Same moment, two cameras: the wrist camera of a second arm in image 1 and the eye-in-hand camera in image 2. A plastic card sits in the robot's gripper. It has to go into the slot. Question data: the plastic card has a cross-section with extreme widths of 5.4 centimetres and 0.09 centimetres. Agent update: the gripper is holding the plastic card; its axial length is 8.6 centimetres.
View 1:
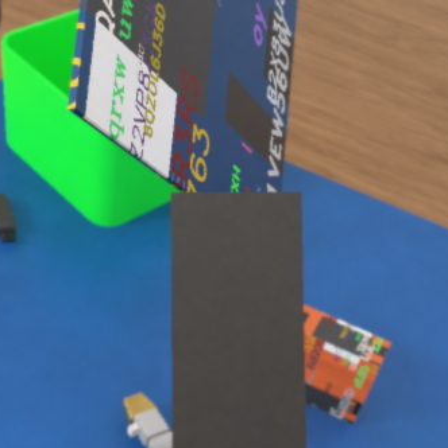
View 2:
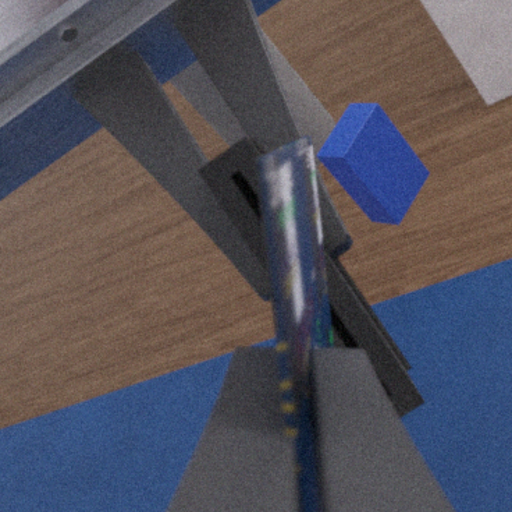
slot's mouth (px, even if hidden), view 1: (220,270)
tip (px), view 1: (193,199)
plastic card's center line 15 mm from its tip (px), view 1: (204,87)
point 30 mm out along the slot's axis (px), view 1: (218,45)
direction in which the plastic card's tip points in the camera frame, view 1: [-0.10, 0.99, -0.11]
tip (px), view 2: (323,277)
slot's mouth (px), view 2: (312,287)
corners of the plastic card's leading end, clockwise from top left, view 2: (307,142), (312,142), (339,404), (335,404)
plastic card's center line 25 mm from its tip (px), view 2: (318,304)
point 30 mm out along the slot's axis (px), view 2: (315,307)
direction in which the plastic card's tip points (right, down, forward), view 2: [0.11, -0.19, 0.98]
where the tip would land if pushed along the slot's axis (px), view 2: (322,272)
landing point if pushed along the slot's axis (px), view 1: (194,268)
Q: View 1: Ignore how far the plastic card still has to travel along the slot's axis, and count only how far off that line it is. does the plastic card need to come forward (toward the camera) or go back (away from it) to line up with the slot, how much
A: back, 1.4 mm
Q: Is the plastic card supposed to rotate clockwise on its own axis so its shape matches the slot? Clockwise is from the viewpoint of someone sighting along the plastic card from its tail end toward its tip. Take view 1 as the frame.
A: no
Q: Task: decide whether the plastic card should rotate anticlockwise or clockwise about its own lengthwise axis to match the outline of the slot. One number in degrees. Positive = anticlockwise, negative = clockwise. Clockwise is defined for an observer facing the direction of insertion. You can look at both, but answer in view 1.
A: 27.9
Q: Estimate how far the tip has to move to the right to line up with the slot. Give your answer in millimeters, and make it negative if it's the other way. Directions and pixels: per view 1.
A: 3.3
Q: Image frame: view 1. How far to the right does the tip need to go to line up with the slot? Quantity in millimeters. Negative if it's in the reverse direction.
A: 3.3
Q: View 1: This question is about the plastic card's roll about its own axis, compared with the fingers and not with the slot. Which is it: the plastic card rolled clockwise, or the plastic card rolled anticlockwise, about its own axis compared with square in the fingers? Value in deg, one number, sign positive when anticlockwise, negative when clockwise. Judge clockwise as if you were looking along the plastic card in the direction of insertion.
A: 7.9
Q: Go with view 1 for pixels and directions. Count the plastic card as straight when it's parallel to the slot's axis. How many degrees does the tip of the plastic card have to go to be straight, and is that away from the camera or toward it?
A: 1.6°, away from the camera
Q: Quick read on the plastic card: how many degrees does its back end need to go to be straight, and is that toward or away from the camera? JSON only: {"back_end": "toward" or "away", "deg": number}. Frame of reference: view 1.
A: {"back_end": "toward", "deg": 1.6}
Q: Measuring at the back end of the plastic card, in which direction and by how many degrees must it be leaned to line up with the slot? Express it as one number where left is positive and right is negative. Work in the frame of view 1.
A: +5.8°
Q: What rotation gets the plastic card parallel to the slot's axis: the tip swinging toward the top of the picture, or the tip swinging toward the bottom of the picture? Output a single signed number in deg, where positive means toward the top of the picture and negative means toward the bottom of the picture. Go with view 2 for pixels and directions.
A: -4.5
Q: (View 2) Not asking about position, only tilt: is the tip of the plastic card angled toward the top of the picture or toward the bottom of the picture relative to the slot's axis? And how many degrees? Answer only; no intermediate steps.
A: 4.5° up
